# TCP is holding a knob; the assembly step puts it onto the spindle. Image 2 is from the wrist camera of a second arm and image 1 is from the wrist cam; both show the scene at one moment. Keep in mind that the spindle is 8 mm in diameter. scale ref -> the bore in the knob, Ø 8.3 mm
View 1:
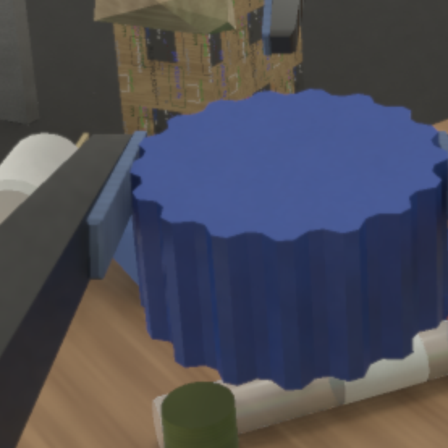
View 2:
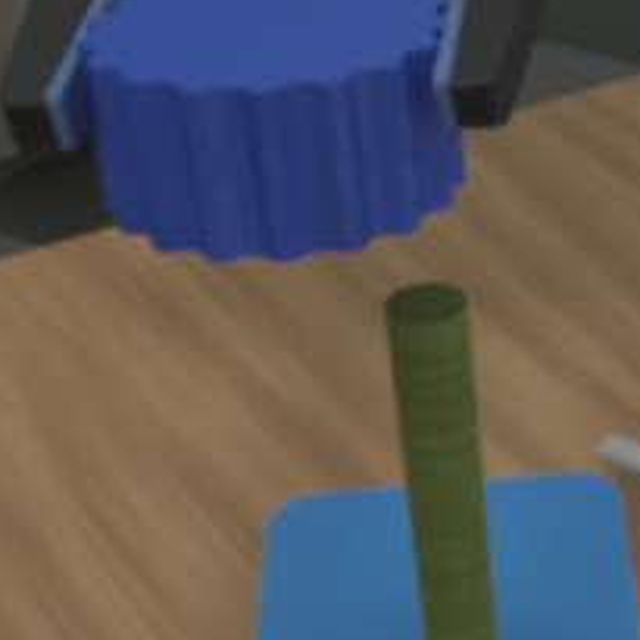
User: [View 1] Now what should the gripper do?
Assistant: Swing the knob's top 4° away from the camera, pivoting on its leading end. Shift the knob 1.12 cm left. Then guide it straight on.
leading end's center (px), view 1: (295, 287)
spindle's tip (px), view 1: (197, 404)
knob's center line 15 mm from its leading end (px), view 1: (287, 158)
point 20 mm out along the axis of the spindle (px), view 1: (182, 234)
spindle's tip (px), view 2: (425, 303)
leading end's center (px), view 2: (290, 186)
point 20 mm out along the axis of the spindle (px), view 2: (405, 114)
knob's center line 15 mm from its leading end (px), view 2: (268, 31)
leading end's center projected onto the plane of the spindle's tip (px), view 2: (307, 306)
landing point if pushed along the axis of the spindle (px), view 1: (302, 395)
